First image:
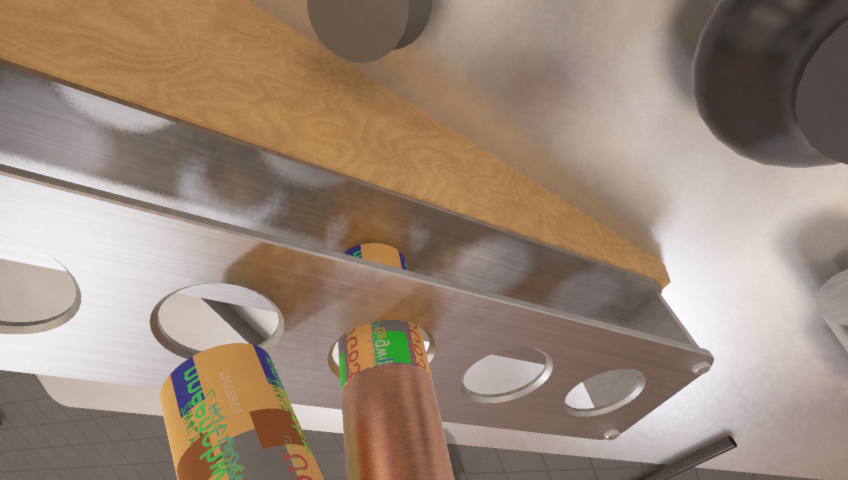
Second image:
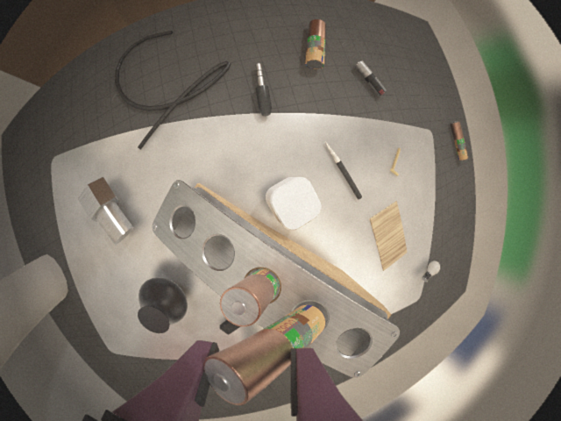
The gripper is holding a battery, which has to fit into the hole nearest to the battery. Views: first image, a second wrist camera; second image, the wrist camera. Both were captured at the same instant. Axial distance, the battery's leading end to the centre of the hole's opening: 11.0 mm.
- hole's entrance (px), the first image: [219, 326]
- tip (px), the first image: [218, 380]
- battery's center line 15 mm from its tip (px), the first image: [239, 445]
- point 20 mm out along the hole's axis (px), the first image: [205, 414]
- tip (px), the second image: [308, 320]
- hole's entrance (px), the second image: [309, 318]
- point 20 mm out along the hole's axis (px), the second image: [308, 332]
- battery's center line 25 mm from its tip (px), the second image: [288, 337]
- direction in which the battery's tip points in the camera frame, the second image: [0.51, 0.12, 0.85]
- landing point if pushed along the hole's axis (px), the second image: [309, 313]
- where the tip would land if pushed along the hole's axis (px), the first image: [225, 335]

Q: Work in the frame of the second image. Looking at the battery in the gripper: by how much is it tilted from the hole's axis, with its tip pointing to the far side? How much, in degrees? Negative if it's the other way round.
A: +1

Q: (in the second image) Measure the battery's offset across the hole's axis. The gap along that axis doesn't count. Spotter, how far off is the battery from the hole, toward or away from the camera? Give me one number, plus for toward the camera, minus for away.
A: +3 mm

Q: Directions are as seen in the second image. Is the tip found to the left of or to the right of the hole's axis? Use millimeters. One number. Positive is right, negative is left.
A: 0

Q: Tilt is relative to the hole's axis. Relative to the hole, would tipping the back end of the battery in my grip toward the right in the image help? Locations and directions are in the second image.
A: Yes

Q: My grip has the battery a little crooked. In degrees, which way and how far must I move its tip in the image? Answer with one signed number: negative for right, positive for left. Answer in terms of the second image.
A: 21°

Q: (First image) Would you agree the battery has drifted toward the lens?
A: No

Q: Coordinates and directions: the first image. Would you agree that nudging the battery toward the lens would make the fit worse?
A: No

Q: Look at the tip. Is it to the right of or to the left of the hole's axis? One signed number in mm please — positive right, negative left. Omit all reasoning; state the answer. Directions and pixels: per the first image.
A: +1
